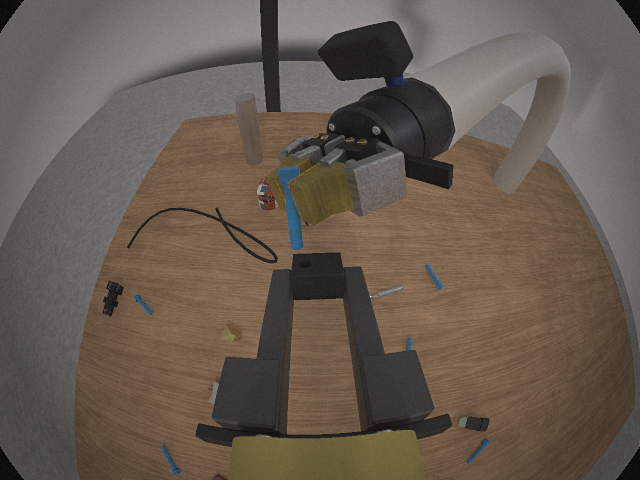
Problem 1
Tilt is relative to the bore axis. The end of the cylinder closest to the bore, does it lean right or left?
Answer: It leans right.

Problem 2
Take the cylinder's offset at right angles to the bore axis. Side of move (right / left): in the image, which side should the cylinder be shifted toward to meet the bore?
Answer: Right

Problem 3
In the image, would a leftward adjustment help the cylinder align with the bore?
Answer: No

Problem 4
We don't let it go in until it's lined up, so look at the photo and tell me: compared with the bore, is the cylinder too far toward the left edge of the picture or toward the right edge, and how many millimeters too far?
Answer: Toward the left edge, 4 mm

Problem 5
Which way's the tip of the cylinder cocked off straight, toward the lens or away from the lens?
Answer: Toward

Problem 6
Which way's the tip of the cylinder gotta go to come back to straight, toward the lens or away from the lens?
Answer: Away
